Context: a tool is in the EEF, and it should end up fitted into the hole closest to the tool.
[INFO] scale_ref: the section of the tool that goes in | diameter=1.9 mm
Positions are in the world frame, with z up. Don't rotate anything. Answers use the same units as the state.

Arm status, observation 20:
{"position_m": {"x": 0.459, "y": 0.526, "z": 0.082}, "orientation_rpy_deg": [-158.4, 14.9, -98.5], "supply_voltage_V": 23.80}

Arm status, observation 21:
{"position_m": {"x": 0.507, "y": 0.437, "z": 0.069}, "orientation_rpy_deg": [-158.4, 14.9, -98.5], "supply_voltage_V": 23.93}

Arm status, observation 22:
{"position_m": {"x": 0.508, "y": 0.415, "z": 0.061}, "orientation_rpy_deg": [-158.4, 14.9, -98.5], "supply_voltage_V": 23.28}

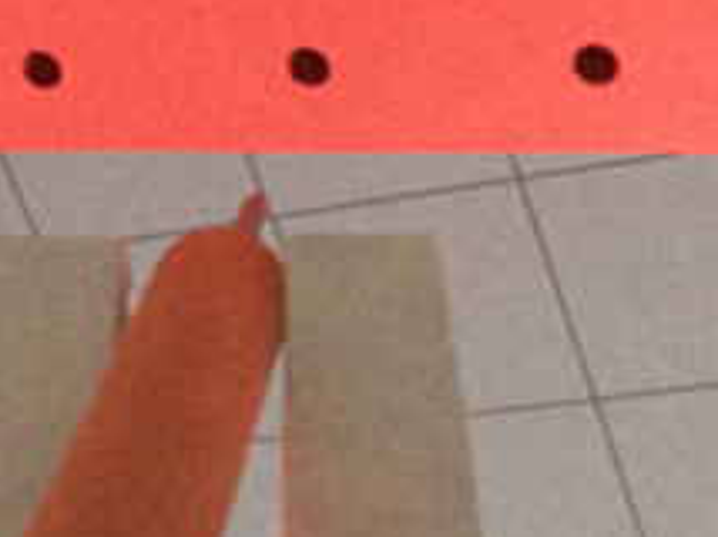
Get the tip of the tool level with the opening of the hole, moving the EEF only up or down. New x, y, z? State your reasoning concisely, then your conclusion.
Now at {"x": 0.508, "y": 0.415, "z": 0.061}
Move by {"x": 0.000, "y": 0.000, "z": -0.011}
x: 0.508 + 0.000 = 0.508
y: 0.415 + 0.000 = 0.415
z: 0.061 - 0.011 = 0.050
So: {"x": 0.508, "y": 0.415, "z": 0.050}
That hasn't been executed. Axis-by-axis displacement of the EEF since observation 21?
{"x": 0.001, "y": -0.022, "z": -0.008}
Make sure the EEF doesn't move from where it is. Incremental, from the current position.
{"x": 0.000, "y": 0.000, "z": 0.000}
